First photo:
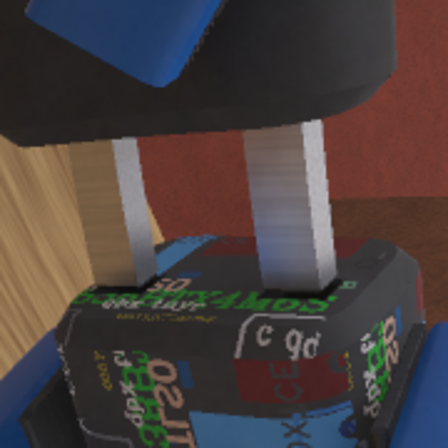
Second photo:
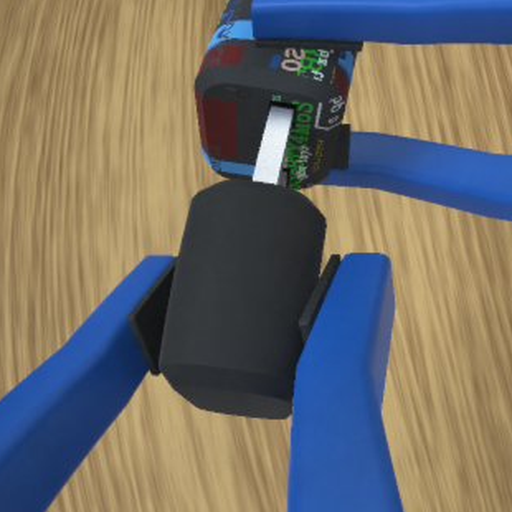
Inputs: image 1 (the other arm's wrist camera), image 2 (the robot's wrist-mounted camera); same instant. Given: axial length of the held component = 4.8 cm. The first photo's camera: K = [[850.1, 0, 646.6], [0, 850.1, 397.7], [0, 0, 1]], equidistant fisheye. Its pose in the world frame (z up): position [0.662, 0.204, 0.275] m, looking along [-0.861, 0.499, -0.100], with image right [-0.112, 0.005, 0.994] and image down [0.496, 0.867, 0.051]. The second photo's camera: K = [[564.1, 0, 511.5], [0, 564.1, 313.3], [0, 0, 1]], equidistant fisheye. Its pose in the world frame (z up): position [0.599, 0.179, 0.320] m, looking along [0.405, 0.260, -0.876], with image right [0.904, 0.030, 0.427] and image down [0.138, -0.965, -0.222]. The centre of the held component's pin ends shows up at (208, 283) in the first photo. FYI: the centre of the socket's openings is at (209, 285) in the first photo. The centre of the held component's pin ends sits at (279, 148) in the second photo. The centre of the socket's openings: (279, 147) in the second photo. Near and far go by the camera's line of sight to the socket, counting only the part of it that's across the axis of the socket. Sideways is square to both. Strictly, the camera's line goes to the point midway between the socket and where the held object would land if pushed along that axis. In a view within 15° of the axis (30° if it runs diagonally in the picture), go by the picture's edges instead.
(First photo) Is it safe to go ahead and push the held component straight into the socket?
Yes. It's lined up and straight, so guide it straight in.
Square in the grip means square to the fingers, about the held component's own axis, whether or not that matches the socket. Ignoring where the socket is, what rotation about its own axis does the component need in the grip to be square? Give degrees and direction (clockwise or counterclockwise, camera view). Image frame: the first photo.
22° counterclockwise
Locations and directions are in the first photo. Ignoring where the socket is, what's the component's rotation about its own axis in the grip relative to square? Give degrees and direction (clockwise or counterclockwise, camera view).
22° clockwise
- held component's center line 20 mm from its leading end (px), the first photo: (180, 91)
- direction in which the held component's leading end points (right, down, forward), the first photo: [-0.03, 0.86, 0.50]
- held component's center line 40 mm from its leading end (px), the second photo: (242, 355)
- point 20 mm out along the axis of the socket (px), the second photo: (259, 243)
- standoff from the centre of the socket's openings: 0 mm
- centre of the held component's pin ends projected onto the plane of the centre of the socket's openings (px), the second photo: (279, 147)
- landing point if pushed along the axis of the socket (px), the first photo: (209, 285)
